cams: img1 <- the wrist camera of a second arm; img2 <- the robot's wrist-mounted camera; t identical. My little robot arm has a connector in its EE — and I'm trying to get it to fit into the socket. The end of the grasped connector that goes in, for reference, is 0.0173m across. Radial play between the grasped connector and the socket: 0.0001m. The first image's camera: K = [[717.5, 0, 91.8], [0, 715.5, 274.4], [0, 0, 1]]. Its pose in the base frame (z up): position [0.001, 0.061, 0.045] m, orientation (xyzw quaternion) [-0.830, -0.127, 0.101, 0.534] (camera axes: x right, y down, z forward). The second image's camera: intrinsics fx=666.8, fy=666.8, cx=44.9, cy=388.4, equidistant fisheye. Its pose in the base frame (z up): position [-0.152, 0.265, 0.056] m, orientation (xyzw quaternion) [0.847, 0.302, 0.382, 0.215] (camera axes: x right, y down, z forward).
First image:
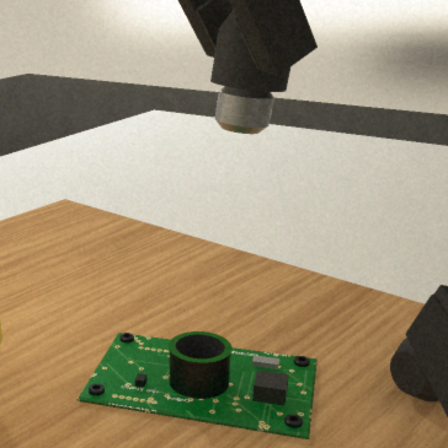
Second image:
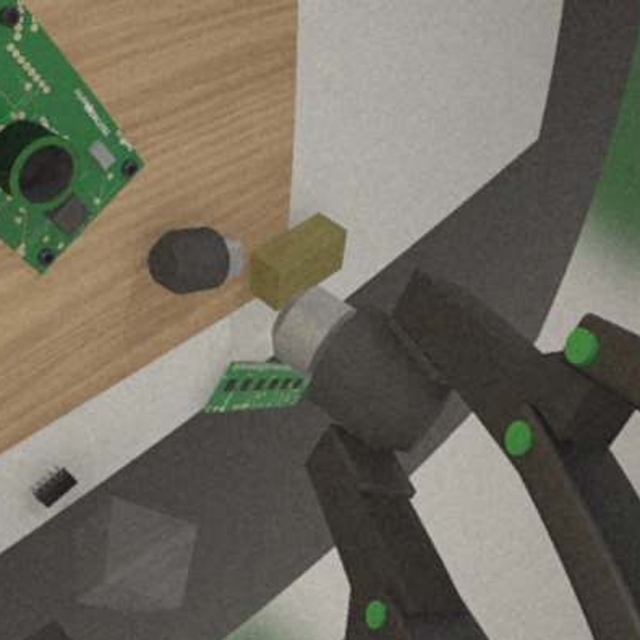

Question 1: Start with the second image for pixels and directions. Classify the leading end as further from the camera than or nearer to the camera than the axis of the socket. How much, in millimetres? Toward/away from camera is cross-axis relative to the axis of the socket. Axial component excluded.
further, 11 mm

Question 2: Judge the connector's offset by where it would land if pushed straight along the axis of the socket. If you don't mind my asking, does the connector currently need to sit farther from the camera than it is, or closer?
closer

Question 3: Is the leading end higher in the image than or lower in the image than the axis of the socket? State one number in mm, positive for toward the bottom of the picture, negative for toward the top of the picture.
-7

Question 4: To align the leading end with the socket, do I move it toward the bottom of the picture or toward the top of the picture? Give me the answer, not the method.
down

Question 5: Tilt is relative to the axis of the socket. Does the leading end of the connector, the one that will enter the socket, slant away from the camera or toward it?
toward

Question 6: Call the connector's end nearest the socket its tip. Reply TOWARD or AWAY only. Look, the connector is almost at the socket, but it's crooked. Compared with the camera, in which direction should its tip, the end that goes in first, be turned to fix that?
AWAY
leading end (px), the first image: [240, 130]
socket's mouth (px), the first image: [200, 346]
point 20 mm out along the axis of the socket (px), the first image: [201, 296]
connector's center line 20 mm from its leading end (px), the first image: [251, 65]
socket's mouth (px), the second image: [46, 174]
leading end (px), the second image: [289, 315]
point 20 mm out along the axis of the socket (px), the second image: [88, 204]
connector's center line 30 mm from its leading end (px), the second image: [405, 399]
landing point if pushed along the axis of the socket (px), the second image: [85, 170]
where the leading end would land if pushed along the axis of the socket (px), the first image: [229, 338]
